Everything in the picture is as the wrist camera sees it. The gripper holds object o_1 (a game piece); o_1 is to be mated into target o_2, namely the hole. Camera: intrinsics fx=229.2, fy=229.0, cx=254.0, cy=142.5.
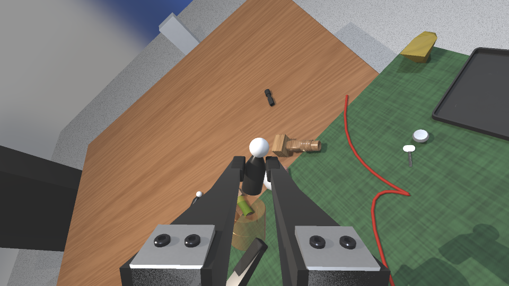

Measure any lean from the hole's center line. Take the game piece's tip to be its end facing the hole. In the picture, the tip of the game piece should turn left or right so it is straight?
right
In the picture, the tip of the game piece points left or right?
left
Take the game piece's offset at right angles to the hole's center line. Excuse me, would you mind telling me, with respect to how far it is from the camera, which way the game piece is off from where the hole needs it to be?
Too far from the camera
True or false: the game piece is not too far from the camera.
False
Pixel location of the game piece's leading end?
[251, 189]
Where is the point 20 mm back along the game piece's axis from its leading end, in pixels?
[255, 168]
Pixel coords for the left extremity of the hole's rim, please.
[234, 208]
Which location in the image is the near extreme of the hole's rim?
[246, 215]
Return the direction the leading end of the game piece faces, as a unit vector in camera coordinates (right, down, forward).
[-0.15, 0.89, 0.42]
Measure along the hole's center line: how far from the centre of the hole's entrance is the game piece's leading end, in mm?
9.3 mm
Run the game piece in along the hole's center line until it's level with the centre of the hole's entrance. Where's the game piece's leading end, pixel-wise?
[251, 198]
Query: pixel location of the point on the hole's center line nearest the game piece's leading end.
[245, 197]
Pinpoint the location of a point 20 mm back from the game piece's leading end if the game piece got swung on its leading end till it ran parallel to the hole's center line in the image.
[250, 167]
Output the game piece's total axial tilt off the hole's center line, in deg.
9.9
